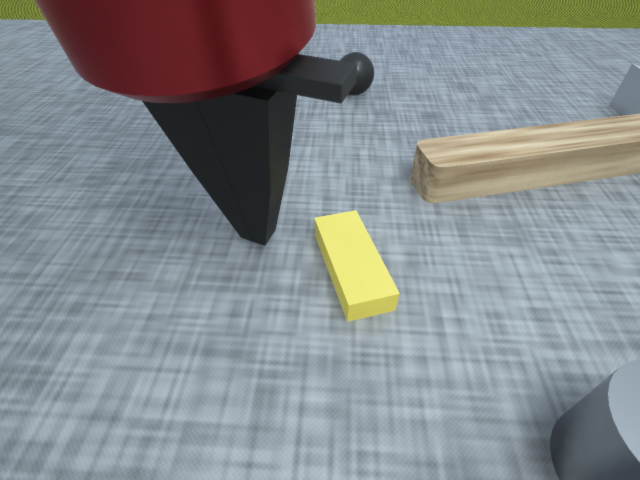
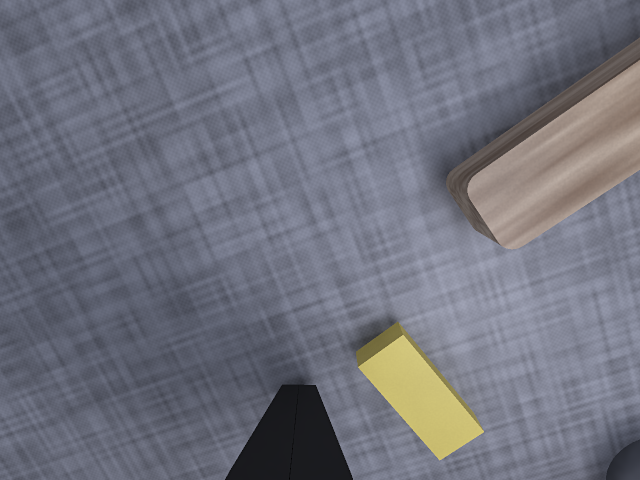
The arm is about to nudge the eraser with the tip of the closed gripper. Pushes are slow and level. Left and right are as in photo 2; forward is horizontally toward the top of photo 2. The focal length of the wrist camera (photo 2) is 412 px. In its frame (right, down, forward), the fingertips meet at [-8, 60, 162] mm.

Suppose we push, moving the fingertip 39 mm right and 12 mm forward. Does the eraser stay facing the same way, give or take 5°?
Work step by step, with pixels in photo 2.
The push goes from [299, 392] to [399, 366].
In photo 2, it goes mostly right.
The center of mass is at [418, 391].
The push's line passes above the center of mass.
Pushing right, above the center of mass, turns it clockwise.
Answer: No.
